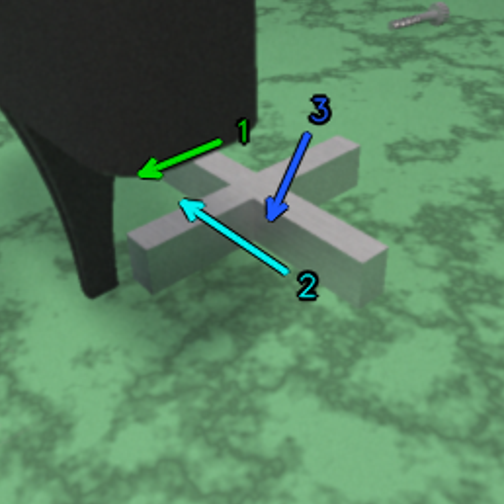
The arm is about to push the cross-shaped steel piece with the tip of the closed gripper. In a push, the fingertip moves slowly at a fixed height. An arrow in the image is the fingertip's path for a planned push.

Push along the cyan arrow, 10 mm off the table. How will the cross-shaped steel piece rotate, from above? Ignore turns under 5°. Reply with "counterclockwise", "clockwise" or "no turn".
clockwise
